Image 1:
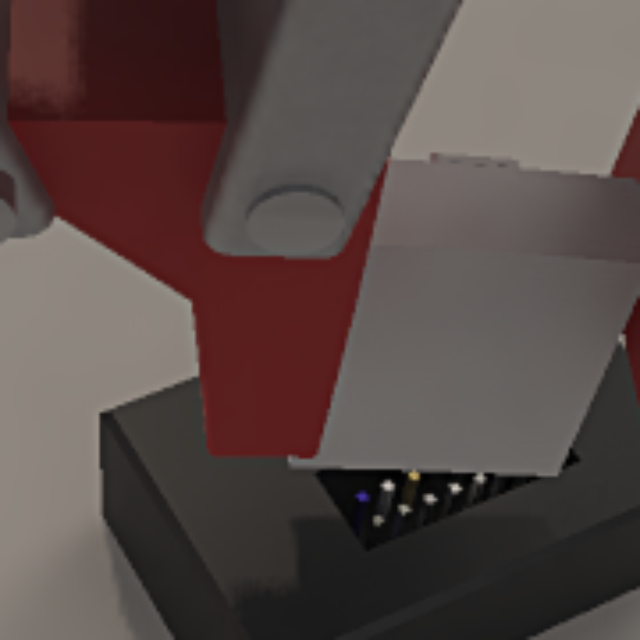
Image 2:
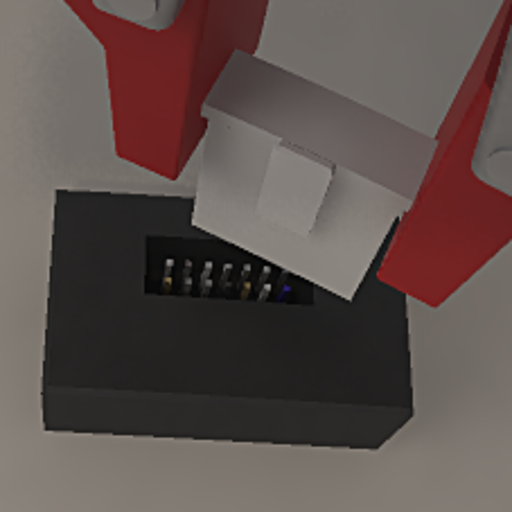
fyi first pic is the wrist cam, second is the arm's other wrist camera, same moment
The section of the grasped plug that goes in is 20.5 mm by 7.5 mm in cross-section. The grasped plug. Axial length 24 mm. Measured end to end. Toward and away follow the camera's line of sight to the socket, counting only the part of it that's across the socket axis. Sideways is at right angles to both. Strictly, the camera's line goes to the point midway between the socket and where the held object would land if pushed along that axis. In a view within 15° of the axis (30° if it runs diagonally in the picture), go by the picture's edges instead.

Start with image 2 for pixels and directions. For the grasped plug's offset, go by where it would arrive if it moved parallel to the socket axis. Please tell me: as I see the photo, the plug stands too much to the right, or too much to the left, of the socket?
Too much to the right
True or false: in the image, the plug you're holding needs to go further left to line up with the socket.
True
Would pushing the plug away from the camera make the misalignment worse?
Yes
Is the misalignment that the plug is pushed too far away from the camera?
Yes
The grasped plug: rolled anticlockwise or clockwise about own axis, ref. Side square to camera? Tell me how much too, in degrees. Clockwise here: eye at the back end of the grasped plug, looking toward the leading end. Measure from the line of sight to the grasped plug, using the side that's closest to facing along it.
7 degrees clockwise
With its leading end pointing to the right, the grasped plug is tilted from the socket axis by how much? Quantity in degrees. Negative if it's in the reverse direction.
+2
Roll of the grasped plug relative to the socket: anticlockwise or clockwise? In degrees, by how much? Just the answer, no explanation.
25 degrees clockwise
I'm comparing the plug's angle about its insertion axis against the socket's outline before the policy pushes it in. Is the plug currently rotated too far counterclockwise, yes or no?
No.
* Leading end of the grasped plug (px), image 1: (419, 433)
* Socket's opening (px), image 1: (450, 466)
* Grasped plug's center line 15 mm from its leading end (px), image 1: (460, 300)
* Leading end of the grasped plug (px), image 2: (282, 238)
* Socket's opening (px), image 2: (230, 269)
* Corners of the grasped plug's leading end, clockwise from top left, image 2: (217, 178), (372, 252), (349, 302), (191, 225)
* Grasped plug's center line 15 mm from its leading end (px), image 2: (306, 170)
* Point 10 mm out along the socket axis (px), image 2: (243, 231)
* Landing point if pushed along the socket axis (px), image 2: (269, 268)
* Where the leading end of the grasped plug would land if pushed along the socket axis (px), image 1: (402, 493)
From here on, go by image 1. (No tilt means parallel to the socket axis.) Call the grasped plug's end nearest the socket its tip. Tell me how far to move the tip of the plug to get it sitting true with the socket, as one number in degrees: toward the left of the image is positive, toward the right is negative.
-2°
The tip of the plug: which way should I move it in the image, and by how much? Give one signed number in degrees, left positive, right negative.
-2°
